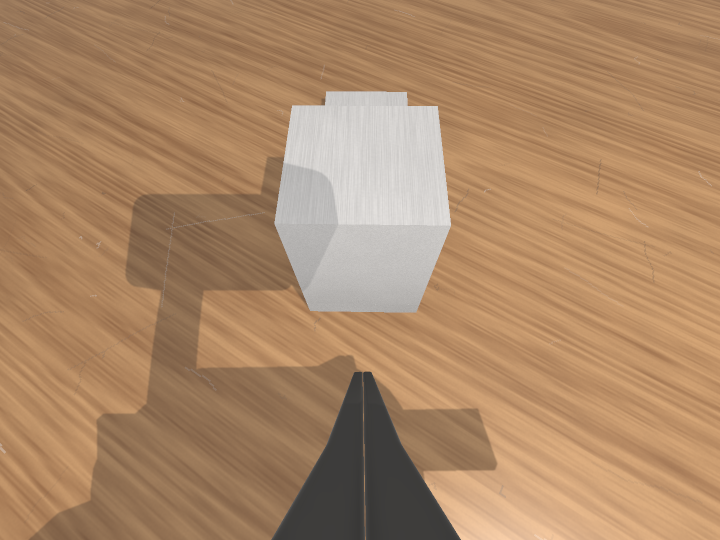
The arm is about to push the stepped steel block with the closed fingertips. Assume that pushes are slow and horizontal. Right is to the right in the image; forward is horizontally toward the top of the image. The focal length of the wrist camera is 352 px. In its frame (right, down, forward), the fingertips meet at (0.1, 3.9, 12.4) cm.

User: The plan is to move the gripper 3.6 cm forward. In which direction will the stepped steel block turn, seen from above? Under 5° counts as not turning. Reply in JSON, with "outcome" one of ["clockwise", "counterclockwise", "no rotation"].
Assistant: {"outcome": "no rotation"}
